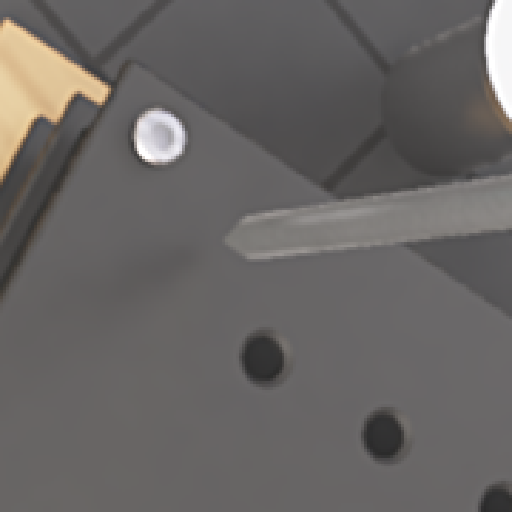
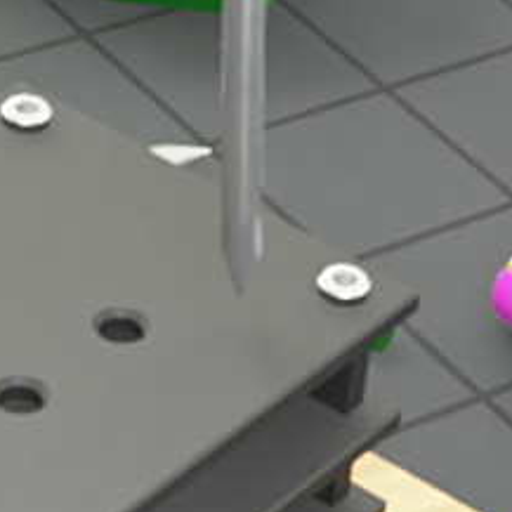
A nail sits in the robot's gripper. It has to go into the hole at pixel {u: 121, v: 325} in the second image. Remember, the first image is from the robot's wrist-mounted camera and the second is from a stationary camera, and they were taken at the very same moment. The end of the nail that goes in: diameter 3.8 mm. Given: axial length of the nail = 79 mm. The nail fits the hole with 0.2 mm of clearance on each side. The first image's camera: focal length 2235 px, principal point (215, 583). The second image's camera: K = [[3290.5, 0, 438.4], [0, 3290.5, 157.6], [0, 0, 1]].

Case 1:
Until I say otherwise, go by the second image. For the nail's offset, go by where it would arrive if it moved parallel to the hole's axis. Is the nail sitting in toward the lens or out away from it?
out
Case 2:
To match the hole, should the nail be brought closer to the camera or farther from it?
Closer
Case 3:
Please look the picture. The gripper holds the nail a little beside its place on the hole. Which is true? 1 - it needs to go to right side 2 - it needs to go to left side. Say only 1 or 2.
2
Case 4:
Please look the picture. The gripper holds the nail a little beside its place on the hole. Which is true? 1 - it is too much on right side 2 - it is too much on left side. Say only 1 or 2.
1
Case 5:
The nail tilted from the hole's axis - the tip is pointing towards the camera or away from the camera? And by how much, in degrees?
1° away
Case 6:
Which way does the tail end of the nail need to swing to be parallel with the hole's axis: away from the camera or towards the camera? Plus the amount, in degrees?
1° away
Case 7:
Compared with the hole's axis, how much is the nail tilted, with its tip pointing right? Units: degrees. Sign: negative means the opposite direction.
5
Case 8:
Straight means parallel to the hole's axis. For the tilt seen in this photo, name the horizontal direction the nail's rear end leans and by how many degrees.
Left, 5°
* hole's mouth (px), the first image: (266, 358)
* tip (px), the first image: (226, 241)
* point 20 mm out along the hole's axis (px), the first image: (361, 336)
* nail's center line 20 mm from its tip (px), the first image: (326, 227)
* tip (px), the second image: (240, 295)
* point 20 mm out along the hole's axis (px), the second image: (137, 153)
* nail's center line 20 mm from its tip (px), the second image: (242, 126)
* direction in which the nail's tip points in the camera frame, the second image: [-0.04, 0.81, 0.59]
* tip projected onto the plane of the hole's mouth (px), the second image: (238, 312)
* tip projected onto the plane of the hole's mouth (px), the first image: (218, 244)
